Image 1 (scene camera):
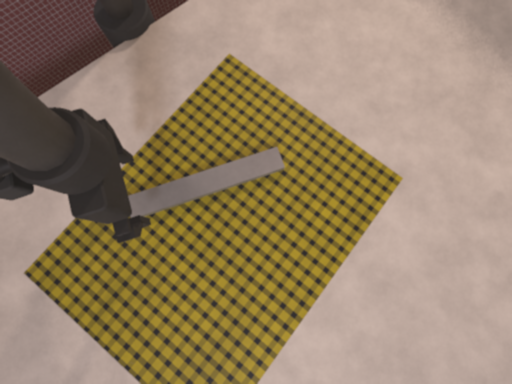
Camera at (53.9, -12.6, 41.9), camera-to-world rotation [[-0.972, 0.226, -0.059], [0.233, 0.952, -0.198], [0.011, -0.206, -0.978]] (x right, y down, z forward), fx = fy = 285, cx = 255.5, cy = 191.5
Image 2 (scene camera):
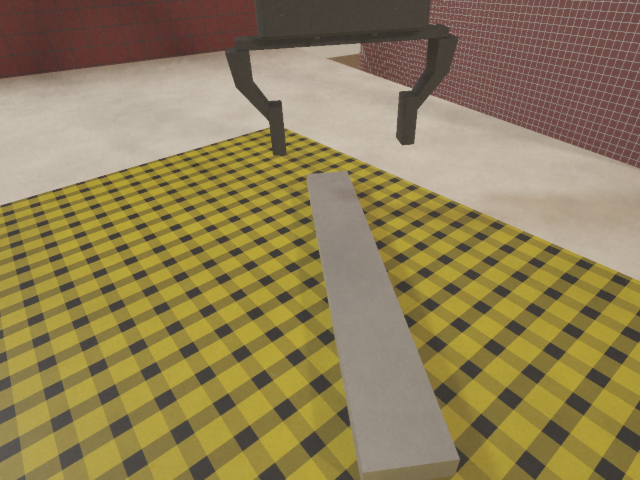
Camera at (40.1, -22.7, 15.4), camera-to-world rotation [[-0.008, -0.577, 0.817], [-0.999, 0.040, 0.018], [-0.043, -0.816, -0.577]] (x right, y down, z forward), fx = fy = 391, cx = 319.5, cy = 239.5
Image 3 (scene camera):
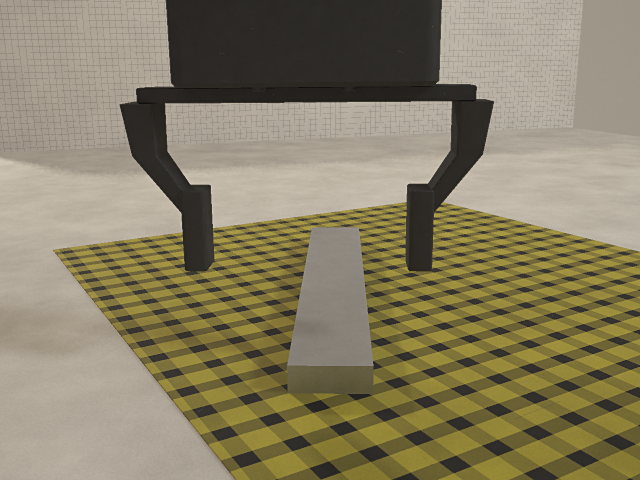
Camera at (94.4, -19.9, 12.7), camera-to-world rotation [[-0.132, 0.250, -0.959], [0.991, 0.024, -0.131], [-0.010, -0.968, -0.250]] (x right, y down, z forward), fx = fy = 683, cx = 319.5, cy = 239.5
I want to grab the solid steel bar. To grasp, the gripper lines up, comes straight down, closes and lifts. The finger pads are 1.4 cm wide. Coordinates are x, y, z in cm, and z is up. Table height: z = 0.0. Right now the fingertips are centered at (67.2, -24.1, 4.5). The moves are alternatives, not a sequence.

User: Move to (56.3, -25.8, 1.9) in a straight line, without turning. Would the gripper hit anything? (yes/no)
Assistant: no

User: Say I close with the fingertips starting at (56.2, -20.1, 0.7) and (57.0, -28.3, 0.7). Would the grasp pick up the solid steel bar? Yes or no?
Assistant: Yes

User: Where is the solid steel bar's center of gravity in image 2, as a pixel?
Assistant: (351, 266)

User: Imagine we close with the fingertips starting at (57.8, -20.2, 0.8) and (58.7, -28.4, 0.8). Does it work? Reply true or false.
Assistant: true

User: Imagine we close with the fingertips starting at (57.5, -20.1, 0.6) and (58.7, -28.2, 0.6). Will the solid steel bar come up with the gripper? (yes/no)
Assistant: yes

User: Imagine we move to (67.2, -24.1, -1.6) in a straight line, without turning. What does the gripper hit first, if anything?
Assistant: The table
